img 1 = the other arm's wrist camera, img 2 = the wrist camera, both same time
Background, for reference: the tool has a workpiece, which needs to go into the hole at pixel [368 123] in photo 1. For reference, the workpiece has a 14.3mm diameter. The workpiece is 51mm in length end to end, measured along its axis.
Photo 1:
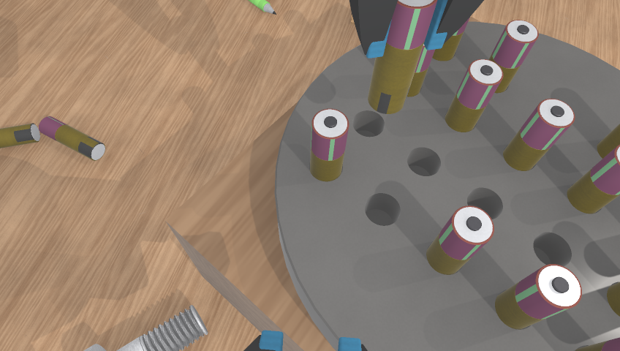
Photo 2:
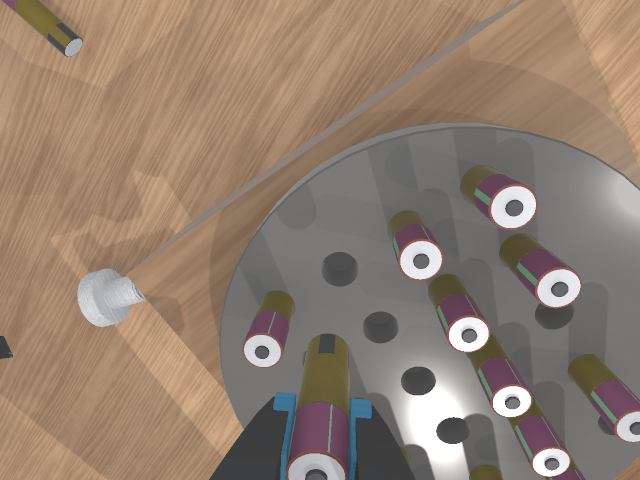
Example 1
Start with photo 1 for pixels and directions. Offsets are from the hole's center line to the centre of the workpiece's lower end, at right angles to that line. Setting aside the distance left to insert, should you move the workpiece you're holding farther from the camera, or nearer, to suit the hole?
Farther
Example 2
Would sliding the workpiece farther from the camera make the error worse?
No
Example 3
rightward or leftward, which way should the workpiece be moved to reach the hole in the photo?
leftward
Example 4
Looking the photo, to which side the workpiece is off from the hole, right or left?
Right
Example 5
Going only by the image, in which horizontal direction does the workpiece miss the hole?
Rightward
